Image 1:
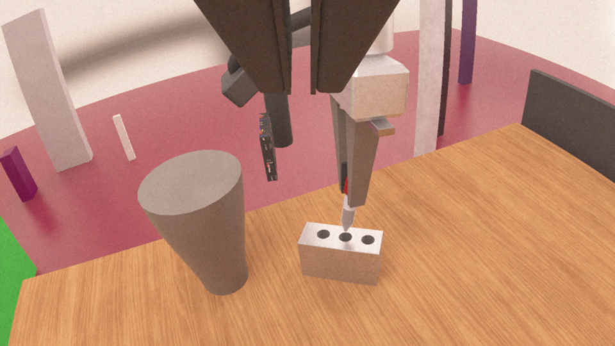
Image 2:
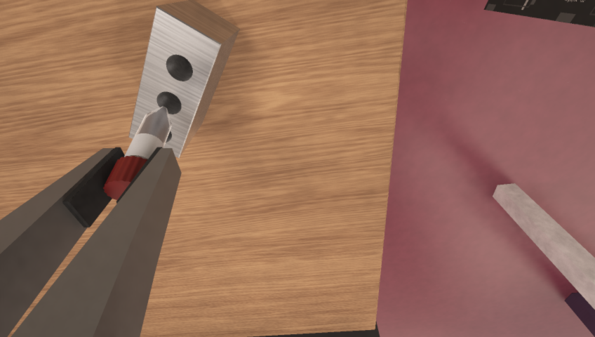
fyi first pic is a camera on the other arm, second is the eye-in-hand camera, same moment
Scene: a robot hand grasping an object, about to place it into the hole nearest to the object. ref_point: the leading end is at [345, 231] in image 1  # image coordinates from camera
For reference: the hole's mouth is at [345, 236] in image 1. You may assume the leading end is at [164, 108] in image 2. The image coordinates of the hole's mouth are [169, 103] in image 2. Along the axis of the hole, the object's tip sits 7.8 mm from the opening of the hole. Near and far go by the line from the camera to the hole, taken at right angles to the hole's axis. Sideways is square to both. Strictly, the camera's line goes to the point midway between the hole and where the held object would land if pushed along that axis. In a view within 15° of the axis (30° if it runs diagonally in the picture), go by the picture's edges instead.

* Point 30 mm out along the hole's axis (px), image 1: [344, 214]
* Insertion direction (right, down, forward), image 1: [0.10, 0.82, 0.57]
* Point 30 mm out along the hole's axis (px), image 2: [143, 127]
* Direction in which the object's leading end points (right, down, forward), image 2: [-0.08, -0.75, 0.65]
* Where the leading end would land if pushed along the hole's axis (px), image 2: [169, 103]
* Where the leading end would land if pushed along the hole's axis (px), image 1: [345, 236]
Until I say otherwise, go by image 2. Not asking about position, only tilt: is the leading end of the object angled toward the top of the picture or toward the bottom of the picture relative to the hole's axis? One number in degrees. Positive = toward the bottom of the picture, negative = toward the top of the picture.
-13
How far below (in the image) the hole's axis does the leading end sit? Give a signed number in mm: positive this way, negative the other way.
0
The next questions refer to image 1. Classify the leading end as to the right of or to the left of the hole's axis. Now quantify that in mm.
0 mm
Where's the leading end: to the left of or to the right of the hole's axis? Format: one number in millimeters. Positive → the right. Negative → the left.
0
